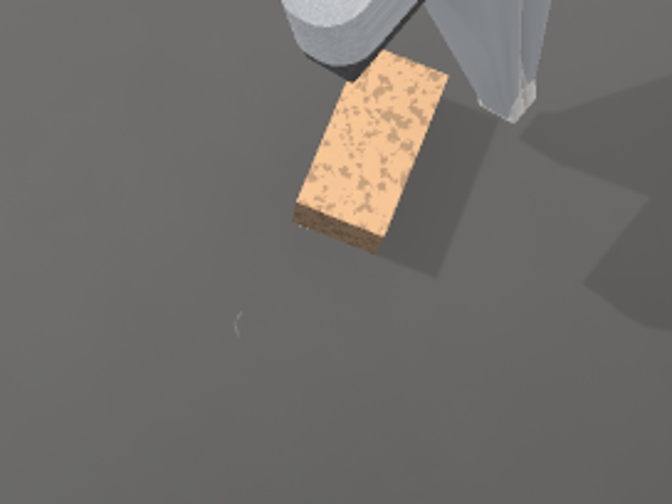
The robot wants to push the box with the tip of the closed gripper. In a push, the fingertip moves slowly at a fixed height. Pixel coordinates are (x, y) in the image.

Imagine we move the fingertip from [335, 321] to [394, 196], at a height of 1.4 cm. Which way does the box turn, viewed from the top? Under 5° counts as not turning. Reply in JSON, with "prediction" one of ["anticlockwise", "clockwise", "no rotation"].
{"prediction": "anticlockwise"}

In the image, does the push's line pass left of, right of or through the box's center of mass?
Right of it

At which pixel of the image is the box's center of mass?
[369, 149]

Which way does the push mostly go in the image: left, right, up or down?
up
